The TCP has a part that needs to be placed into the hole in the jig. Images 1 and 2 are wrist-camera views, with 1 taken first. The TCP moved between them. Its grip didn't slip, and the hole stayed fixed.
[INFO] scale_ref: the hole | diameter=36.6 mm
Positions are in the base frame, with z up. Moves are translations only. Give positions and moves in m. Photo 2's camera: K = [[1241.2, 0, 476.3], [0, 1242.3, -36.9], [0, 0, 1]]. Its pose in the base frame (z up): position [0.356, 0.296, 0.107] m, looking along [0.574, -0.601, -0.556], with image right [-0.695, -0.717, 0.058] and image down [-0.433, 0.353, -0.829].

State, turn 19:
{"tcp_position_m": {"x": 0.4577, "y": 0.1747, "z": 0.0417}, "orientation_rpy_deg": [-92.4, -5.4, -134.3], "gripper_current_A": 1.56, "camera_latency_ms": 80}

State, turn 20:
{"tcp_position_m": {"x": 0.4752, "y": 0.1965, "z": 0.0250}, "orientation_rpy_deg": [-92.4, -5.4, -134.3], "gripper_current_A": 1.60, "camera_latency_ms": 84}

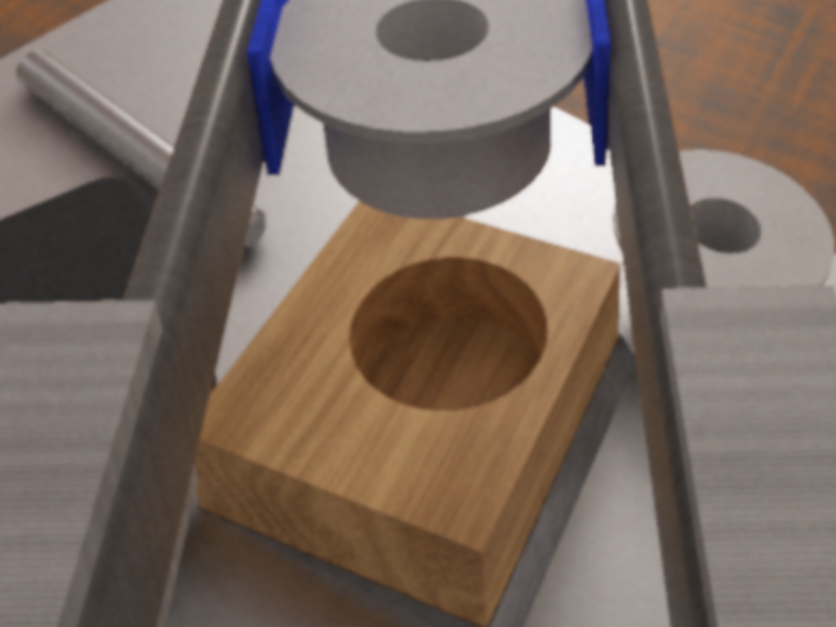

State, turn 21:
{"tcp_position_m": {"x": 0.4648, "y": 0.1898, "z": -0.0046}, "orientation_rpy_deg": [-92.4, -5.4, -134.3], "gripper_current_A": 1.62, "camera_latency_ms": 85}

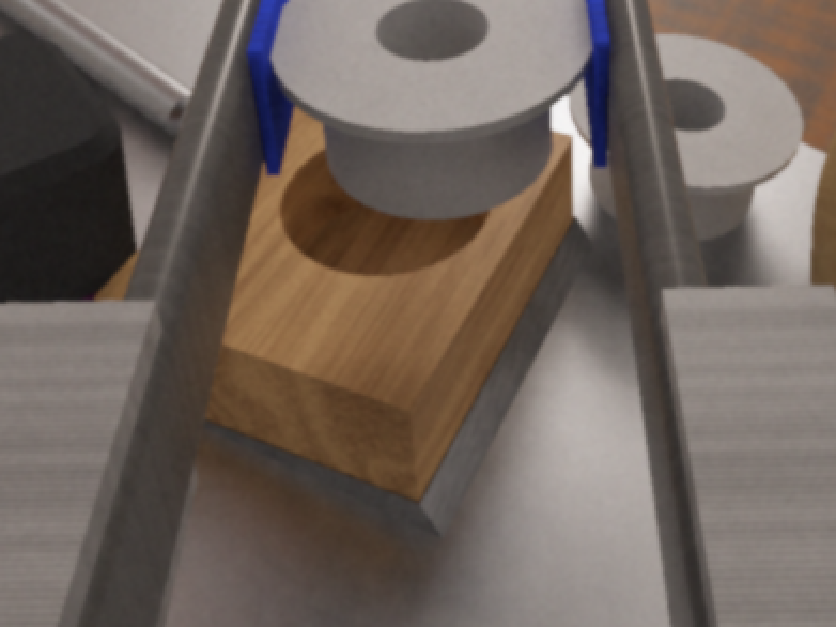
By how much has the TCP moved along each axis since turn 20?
{"x": -0.0104, "y": -0.0067, "z": -0.0296}
